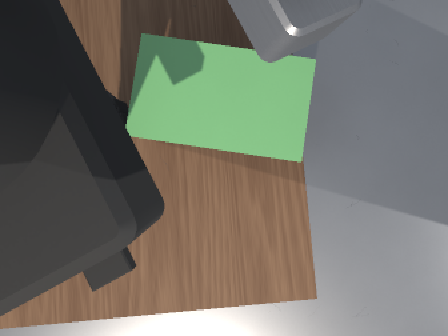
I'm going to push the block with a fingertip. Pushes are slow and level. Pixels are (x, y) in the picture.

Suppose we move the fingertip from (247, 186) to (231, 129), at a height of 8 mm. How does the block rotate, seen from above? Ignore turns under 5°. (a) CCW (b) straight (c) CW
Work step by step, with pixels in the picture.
In the picture, it goes mostly up.
The center of mass is at (224, 102). Projected to the push's height, it's at (226, 106).
The push's line passes through the center of mass.
Pushing up, through the center of mass, slides it with almost no turn.
Answer: b
